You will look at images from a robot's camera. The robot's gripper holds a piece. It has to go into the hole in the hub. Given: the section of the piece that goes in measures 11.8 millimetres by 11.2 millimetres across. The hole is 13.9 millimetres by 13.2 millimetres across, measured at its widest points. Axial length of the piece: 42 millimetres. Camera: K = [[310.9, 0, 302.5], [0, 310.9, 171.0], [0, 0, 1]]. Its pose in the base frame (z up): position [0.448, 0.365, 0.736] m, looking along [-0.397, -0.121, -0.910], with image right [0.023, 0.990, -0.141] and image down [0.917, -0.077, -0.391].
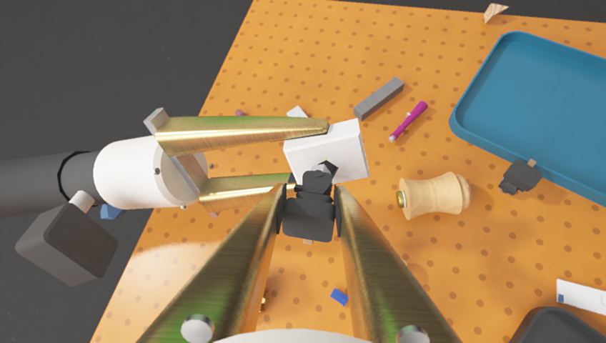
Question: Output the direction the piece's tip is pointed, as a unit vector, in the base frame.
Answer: [-0.89, 0.16, -0.44]
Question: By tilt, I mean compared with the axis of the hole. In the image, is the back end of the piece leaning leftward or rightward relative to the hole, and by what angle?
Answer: Leftward, 9°
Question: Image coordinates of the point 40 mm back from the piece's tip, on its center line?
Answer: [307, 224]
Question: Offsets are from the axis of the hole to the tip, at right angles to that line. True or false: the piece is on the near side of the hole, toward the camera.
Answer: True
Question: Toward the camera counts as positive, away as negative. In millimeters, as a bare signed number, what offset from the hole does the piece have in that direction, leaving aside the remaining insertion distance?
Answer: 3.3
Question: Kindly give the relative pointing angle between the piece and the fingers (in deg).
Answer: 25°
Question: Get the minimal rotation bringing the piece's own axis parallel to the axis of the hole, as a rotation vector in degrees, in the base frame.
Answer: [-4, -1, 8]
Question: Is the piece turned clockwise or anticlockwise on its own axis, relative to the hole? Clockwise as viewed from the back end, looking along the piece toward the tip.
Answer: clockwise
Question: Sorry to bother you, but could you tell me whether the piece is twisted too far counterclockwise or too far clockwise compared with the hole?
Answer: Clockwise
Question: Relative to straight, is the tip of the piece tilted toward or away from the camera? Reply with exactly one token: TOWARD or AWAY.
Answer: TOWARD
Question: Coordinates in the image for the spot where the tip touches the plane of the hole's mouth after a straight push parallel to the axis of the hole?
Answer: [320, 166]
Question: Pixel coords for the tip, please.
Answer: [320, 170]
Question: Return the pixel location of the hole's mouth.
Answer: [325, 170]
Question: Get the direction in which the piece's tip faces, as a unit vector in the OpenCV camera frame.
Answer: [0.20, -0.65, 0.73]
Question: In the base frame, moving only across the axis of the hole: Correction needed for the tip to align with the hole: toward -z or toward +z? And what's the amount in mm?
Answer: -z, 3.1 mm
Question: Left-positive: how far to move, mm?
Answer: -2.7 mm
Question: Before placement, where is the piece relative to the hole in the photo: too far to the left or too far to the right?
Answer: It's too far to the left.
